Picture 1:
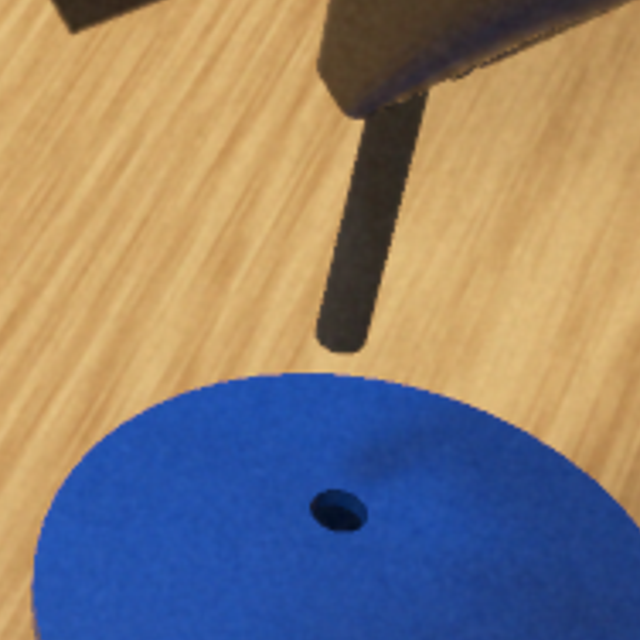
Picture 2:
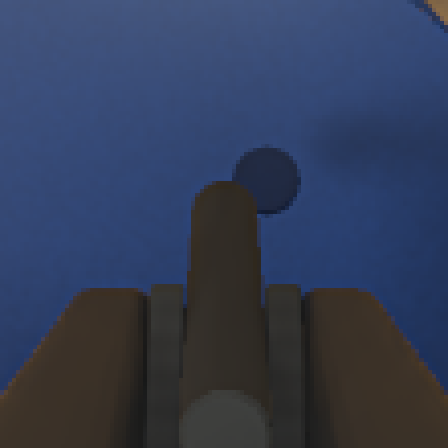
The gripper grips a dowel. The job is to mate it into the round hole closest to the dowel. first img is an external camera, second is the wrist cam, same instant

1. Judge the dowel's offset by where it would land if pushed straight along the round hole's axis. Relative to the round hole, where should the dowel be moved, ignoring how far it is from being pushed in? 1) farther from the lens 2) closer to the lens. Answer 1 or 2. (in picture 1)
1

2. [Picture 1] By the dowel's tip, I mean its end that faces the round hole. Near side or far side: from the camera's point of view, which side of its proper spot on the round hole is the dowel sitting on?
Near side

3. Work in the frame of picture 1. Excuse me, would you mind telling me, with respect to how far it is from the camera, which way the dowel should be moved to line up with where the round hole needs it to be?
Farther from the camera

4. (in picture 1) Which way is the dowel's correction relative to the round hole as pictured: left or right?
Right

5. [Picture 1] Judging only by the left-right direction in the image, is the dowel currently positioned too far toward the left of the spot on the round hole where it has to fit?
Yes

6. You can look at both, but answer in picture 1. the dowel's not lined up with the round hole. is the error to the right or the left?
to the left
